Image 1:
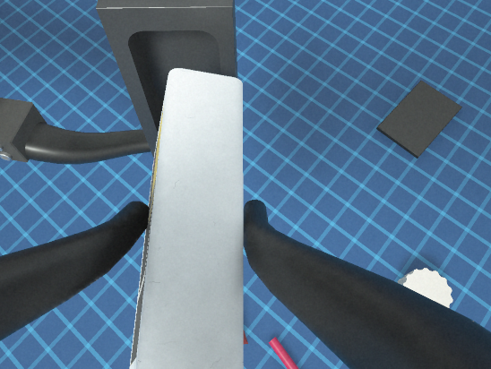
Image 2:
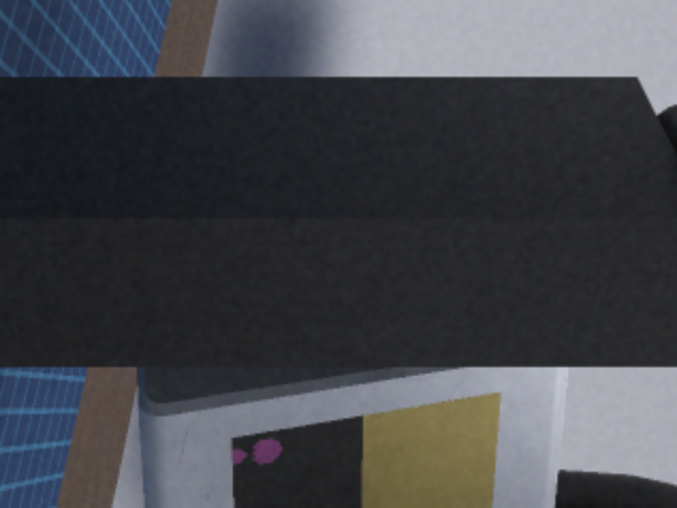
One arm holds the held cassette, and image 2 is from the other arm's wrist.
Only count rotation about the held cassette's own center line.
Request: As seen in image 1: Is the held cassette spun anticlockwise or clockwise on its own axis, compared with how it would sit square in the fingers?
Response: Clockwise
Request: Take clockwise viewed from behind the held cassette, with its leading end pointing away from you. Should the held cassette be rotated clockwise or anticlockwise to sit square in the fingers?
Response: Anticlockwise
